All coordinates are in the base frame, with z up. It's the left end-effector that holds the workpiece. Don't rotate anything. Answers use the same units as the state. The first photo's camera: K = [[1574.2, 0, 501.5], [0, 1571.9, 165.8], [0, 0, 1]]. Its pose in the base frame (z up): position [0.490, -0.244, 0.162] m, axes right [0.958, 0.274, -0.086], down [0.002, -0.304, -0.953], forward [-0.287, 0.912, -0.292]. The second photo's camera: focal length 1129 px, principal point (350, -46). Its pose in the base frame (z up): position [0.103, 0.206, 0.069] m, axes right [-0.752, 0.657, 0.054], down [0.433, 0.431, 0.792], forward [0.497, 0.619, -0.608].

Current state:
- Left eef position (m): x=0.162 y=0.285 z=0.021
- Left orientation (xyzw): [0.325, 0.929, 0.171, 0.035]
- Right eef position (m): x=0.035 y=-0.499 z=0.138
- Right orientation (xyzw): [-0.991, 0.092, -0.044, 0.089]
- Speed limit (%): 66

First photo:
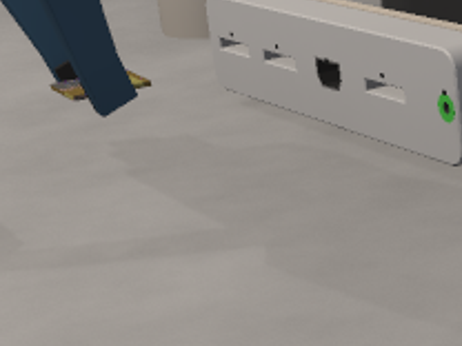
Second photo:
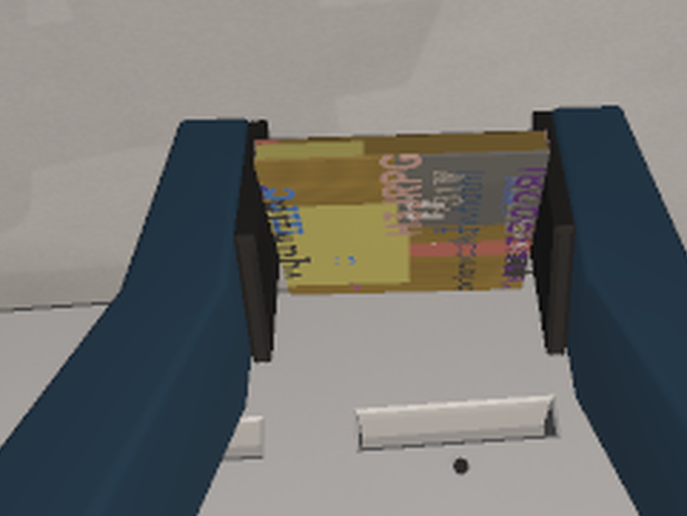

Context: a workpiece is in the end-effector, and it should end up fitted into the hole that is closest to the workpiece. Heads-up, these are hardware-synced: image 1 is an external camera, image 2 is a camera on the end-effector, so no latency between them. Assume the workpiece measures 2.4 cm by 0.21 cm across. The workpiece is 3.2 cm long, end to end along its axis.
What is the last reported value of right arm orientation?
[-0.991, 0.092, -0.044, 0.089]
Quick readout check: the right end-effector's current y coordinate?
-0.499
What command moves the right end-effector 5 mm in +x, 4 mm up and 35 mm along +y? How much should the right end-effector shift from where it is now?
x=0.005 y=0.035 z=0.004
